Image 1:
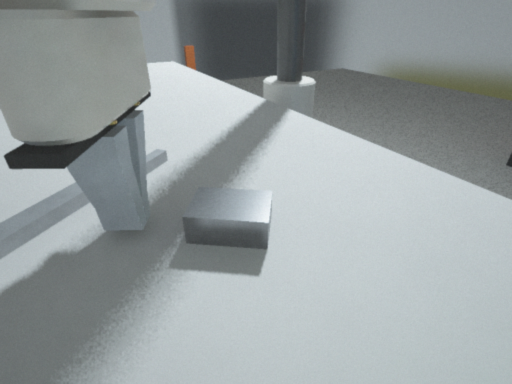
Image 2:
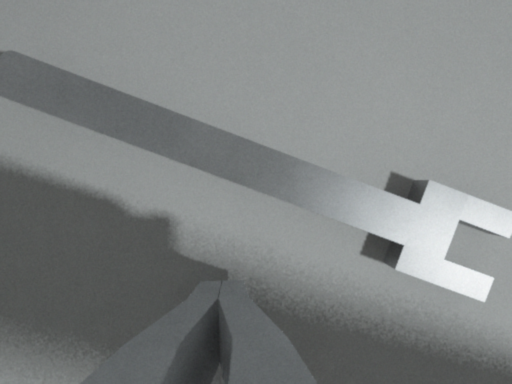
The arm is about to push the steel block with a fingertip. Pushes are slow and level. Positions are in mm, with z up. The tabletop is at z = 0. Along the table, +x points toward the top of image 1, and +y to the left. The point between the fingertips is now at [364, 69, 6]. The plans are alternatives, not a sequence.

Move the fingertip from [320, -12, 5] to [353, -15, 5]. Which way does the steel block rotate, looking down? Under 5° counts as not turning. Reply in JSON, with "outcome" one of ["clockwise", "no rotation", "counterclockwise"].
{"outcome": "counterclockwise"}

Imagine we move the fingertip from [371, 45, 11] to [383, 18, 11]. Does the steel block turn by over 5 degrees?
Yes.

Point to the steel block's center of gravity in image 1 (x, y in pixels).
[231, 216]

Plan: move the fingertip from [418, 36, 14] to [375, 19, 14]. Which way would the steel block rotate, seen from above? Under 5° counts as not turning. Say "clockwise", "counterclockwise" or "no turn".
counterclockwise

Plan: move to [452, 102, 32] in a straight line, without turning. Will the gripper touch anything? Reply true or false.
false

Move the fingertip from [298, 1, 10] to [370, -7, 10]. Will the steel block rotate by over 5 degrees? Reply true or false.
true

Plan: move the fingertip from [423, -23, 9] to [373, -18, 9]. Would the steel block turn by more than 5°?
Yes

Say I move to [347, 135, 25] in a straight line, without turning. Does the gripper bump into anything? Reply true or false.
false

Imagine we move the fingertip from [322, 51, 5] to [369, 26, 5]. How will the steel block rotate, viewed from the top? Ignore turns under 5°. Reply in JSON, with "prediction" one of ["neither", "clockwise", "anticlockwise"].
{"prediction": "clockwise"}

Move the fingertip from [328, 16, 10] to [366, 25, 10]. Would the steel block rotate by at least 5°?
Yes.

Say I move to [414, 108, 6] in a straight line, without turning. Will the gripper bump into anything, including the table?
Yes

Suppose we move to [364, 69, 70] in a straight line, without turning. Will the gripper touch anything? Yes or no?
No
